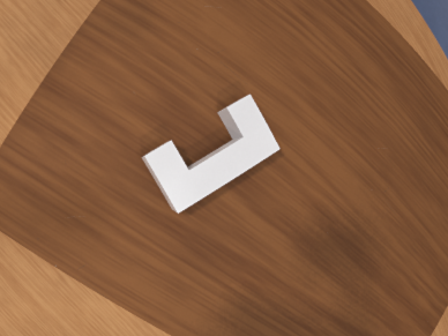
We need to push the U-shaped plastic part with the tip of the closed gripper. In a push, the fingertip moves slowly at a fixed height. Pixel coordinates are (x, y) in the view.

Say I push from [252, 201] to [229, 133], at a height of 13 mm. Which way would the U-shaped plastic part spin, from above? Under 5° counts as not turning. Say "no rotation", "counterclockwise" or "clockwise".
counterclockwise
